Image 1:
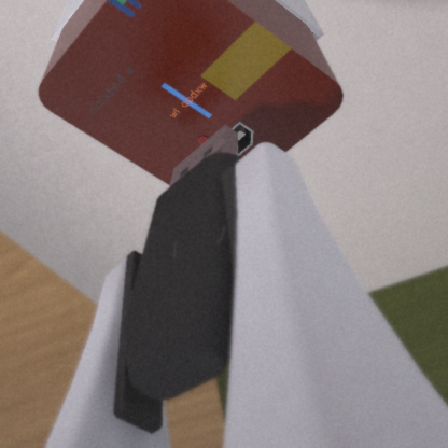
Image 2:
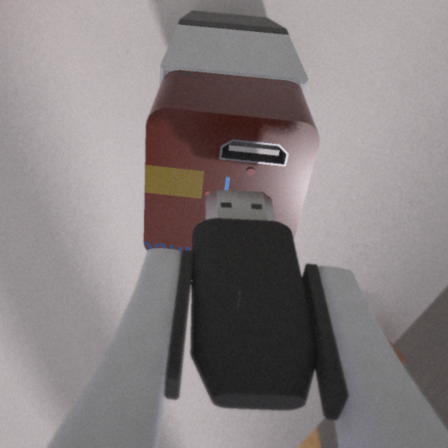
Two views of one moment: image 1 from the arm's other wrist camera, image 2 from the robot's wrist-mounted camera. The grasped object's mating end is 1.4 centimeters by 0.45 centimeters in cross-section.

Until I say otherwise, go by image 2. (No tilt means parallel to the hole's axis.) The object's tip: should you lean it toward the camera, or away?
away
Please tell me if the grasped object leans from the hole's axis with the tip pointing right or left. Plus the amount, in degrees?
Left, 3°
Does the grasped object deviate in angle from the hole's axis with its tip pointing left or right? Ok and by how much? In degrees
Left, 3°
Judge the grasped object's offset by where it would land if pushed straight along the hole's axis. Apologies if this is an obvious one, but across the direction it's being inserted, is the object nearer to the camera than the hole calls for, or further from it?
further
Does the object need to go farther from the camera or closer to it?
Closer to the camera, by 6 mm.
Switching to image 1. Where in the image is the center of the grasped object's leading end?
(208, 153)
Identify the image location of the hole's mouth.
(223, 152)
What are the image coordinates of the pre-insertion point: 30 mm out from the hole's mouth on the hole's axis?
(243, 297)
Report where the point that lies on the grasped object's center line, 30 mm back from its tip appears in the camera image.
(184, 311)
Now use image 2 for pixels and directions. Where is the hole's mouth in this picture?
(254, 152)
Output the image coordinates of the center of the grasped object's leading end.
(238, 197)
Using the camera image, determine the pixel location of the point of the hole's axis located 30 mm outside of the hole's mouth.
(264, 257)
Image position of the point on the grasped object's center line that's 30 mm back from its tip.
(253, 345)
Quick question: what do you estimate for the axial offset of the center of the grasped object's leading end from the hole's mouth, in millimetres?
8 mm
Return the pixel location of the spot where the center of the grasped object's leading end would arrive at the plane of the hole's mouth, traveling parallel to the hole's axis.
(237, 175)
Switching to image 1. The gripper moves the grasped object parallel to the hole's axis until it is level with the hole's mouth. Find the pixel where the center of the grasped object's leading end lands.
(206, 125)
